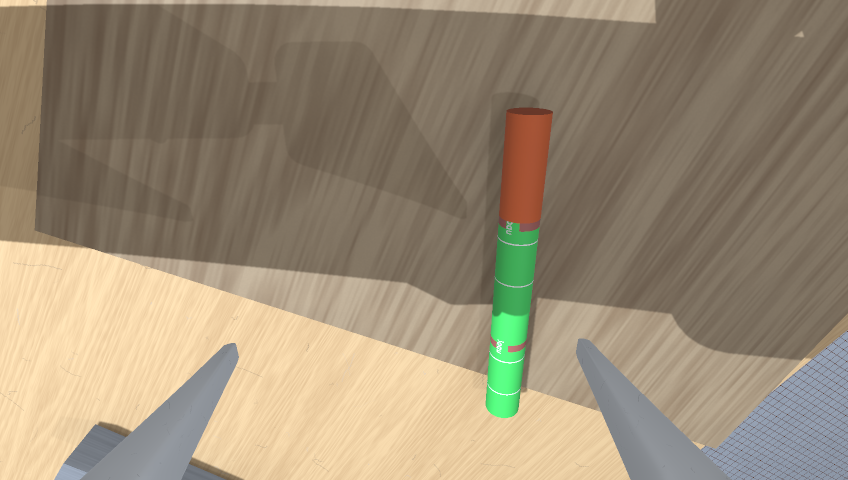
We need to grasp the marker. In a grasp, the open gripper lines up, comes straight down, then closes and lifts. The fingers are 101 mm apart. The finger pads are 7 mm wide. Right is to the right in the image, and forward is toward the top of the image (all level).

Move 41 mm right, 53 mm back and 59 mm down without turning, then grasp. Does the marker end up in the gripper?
Yes.

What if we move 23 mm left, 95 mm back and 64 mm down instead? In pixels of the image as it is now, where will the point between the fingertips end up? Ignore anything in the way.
(369, 415)

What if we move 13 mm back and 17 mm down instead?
(409, 346)

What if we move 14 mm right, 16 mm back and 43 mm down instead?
(445, 311)

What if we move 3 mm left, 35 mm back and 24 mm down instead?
(402, 381)

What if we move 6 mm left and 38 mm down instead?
(394, 283)

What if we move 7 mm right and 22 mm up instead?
(434, 405)
